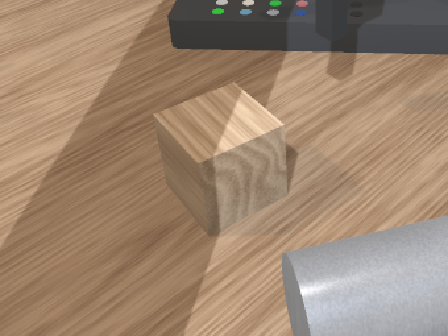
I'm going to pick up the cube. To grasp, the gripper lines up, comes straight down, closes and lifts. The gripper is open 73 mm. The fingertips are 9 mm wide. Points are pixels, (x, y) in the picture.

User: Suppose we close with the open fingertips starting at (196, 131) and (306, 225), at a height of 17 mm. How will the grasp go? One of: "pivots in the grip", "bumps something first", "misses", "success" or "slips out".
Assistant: success
